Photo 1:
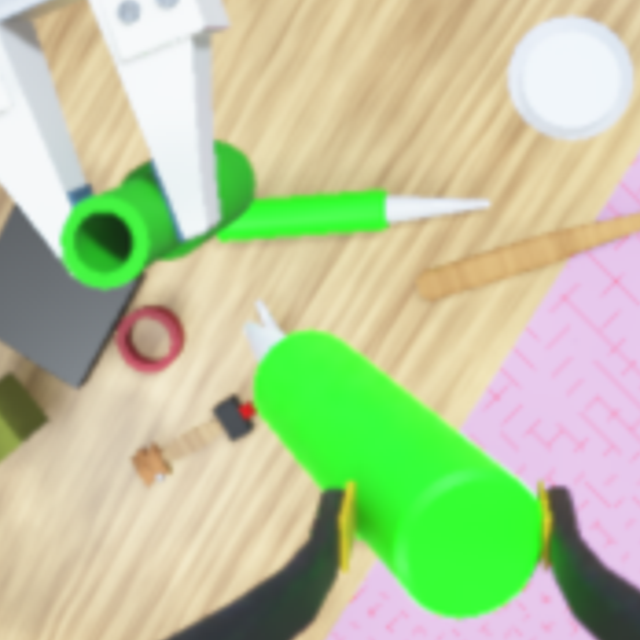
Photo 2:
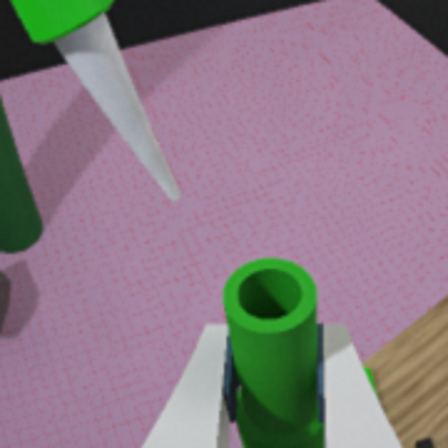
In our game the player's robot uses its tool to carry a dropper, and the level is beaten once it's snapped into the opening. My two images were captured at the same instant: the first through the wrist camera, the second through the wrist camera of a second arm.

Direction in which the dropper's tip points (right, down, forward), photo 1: [-0.36, -0.32, 0.88]
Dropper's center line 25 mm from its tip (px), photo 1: (280, 358)
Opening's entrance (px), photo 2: (269, 293)
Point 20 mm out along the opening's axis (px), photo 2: (262, 221)
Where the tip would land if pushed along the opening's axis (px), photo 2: (176, 199)
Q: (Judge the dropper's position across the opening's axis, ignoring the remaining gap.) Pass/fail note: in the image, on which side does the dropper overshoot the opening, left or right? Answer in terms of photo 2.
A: Left
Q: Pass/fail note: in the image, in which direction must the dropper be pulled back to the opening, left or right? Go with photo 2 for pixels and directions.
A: Right
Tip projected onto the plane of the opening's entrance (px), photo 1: (250, 327)
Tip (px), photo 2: (175, 197)
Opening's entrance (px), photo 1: (103, 242)
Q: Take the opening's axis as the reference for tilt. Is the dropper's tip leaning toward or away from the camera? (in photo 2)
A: It's leaning toward the camera.
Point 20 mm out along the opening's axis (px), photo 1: (72, 259)
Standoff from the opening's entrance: 0.8 mm
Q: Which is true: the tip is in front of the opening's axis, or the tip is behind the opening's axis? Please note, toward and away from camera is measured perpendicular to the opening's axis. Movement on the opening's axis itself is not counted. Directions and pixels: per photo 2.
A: Behind
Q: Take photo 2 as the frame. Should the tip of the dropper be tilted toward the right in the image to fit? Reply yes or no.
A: no
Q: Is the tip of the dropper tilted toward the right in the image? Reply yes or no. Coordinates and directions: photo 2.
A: yes
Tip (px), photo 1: (249, 328)
